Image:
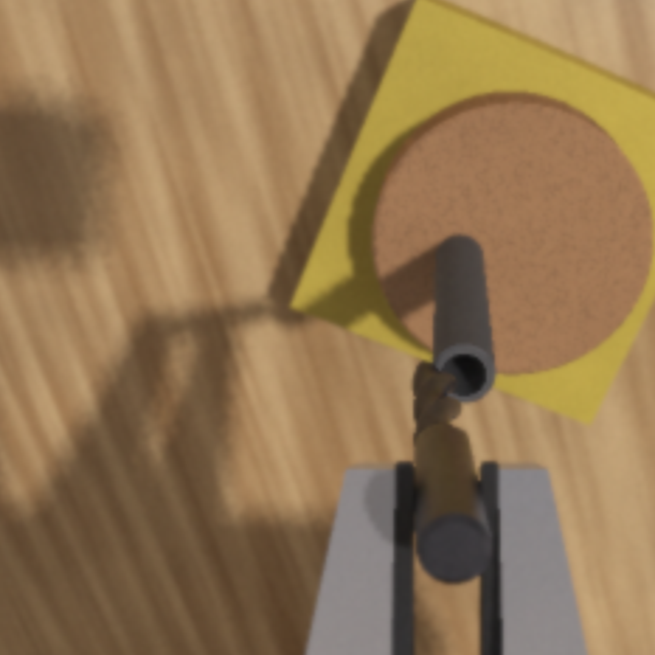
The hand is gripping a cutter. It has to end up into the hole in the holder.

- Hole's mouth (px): (463, 375)
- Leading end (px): (433, 378)
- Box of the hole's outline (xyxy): [440, 353, 486, 396]
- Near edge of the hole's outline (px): (463, 353)
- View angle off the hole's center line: 22°
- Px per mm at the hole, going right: 7.6
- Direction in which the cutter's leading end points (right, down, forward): [-0.03, -0.19, 0.98]
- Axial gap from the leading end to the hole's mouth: 0.6 mm
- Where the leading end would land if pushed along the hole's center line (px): (433, 376)
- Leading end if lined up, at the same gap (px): (463, 376)
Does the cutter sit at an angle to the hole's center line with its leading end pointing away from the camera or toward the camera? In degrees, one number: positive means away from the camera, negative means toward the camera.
11
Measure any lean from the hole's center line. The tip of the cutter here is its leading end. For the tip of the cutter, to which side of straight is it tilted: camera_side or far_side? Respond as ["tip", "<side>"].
["tip", "far_side"]
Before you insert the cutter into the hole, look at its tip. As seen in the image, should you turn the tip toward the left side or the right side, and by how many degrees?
The right side, 2 degrees
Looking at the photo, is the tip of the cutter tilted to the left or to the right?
To the left.
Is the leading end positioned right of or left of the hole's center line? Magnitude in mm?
Left, 4.0 mm
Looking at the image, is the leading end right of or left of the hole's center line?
Left
